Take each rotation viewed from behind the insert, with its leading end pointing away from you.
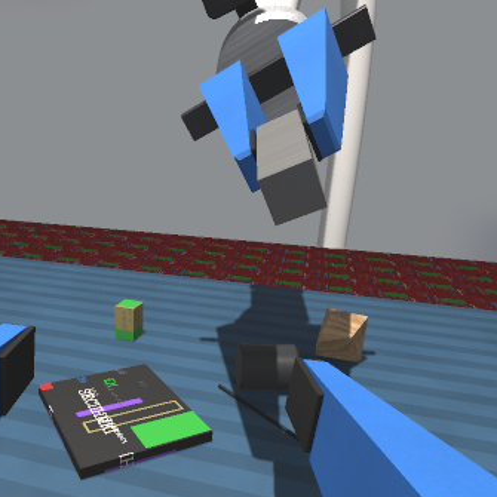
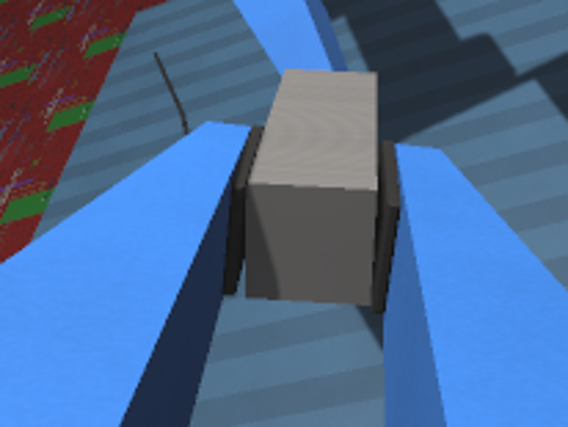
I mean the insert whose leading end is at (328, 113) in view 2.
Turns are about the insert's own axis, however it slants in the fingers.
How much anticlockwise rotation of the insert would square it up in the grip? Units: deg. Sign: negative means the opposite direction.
-4
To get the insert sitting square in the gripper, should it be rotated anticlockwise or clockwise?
Clockwise
